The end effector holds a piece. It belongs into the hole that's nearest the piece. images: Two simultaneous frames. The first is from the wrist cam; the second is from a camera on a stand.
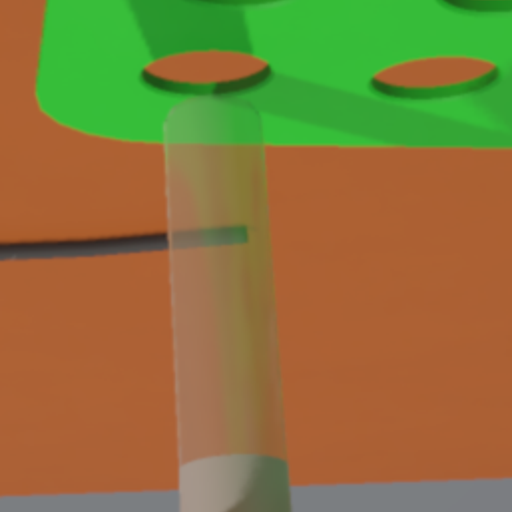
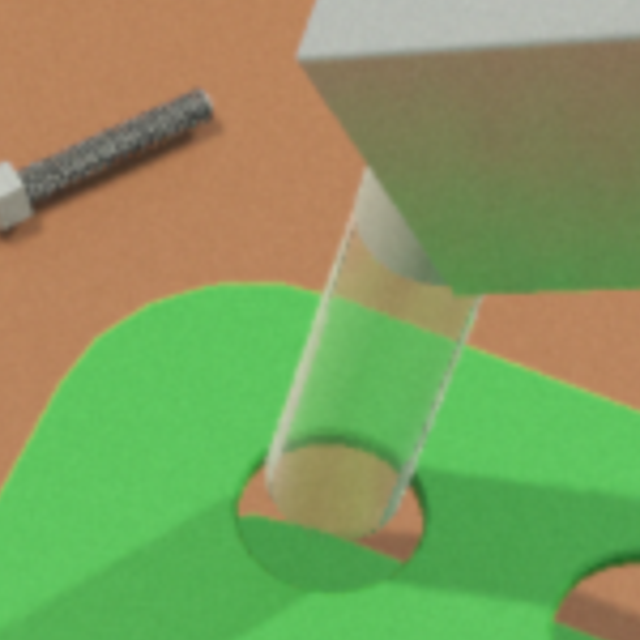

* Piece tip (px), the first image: (212, 115)
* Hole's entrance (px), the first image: (206, 76)
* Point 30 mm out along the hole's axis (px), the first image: (217, 381)
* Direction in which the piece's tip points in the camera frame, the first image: [-0.04, -0.91, 0.41]
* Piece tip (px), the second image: (332, 484)
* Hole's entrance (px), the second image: (330, 510)
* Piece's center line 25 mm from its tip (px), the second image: (402, 297)
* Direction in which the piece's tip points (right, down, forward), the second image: [-0.13, 0.48, 0.87]
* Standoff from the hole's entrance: 4.0 mm
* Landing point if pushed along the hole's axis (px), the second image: (329, 515)
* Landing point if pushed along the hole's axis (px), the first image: (210, 76)

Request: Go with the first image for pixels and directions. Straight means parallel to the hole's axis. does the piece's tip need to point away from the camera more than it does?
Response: no

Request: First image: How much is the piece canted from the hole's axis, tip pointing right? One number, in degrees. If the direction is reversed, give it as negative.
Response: -1

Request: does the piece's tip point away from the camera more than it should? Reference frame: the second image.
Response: yes
